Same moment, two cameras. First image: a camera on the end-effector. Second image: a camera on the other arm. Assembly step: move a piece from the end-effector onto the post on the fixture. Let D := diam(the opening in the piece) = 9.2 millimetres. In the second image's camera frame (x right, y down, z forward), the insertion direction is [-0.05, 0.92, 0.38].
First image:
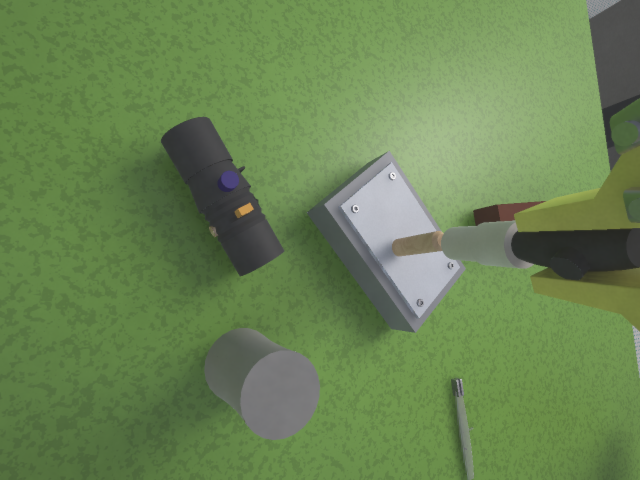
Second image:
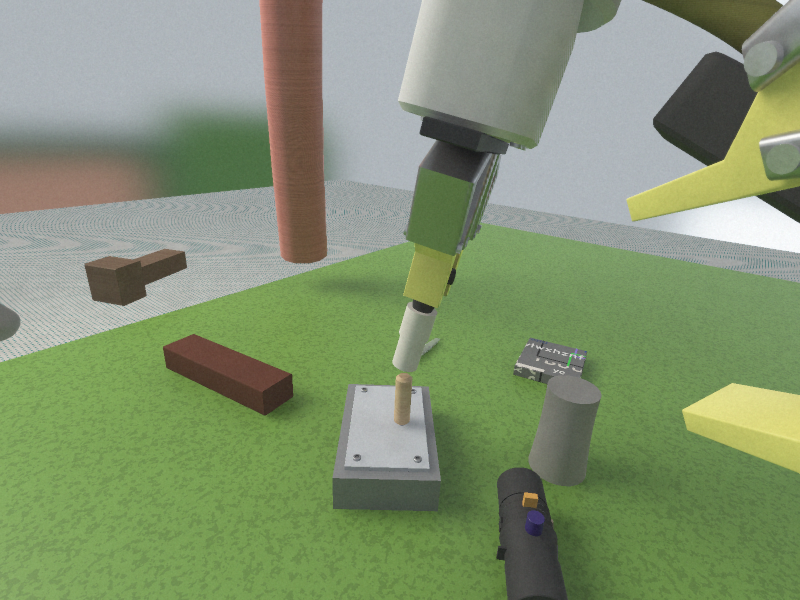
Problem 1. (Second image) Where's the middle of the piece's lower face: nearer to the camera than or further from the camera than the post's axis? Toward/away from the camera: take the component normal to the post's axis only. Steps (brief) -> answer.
The second image: leading end at [404, 365], post at [404, 375]
The first image: leading end at [454, 243], post at [442, 240]
Let g be the gap along the axis, d the offset away from the second image's camera, and s the offset to the right in the second image
s ≈ -0.1 mm
In the second image it looks 5.4 mm out along the axis: 0.85 g + 0.53 d = 5.4
In the first image it looks 1.9 mm across the axis (down is positive): 0.89 d + 0.46 s = 1.9
Solving: g = 5.0 mm, d = 2.2 mm
Answer: Further
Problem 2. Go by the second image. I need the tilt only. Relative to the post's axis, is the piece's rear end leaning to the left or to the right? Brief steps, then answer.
Leading end at [404, 365]
30 mm back along its center line: [420, 314]
If it were straight, that would be at [407, 312]
The difference has a component of 12.9 px to the right
At about 2.01 px/mm, that's 12.9 / 2.01 = 6.4 mm
Its rear end leans asin(6.4 / 30) = 12° that way, so its leading end points to the left
Answer: Right
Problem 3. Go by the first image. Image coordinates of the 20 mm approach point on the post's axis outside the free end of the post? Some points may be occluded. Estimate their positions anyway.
[483, 233]
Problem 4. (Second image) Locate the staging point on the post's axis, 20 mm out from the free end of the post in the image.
[406, 341]
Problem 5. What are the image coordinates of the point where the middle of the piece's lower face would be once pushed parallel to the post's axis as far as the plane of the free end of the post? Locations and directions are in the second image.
[404, 373]
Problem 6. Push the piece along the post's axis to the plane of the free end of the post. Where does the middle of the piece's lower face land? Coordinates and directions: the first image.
[445, 244]
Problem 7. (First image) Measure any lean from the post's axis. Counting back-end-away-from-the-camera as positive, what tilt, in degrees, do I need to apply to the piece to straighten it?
11 degrees
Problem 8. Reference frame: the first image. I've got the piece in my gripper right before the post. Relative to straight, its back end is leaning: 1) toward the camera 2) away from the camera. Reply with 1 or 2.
1
